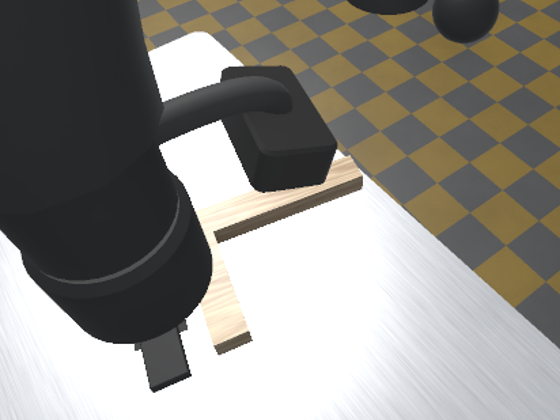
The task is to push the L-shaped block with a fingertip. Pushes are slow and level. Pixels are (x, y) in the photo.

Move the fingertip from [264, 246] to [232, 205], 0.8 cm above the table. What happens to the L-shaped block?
It slides along with almost no turn.
